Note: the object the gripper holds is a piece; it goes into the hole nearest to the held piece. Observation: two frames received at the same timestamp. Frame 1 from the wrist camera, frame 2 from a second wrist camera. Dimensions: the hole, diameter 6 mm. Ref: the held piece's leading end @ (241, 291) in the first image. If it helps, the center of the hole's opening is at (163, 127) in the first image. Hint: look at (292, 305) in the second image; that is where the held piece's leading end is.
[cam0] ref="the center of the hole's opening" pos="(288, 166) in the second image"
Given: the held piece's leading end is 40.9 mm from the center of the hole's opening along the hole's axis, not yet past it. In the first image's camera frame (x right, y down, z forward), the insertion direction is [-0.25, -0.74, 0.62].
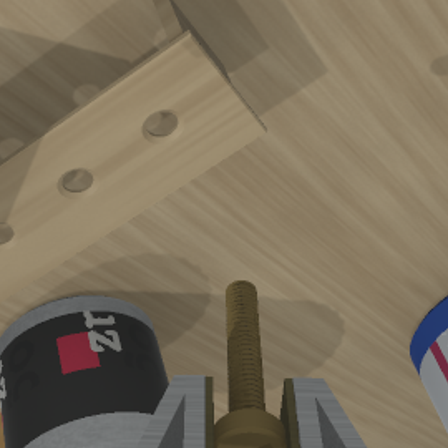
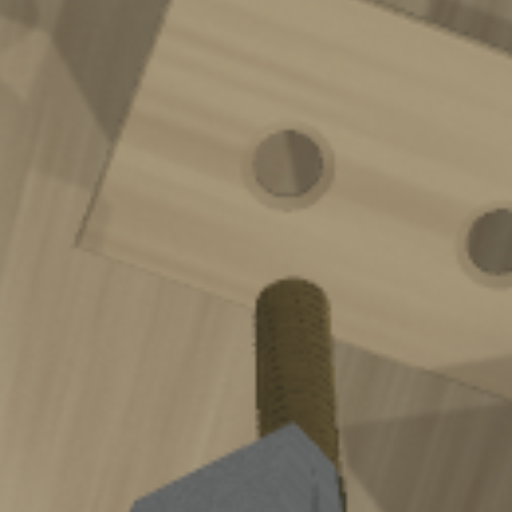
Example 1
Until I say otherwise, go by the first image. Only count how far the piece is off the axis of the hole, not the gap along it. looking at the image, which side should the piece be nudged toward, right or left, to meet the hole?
left
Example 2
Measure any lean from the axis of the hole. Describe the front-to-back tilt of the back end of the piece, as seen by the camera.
Leaning toward the camera
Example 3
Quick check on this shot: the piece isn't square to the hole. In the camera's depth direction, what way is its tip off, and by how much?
Away from the camera, 16°
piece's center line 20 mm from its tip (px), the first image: (245, 383)
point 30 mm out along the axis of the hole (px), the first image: (204, 244)
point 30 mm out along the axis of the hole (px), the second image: (310, 284)
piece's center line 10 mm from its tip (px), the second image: (296, 407)
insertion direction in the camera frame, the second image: [-0.01, -0.32, 0.95]
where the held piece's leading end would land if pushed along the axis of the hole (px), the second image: (265, 139)
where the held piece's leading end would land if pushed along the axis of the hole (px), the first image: (179, 124)
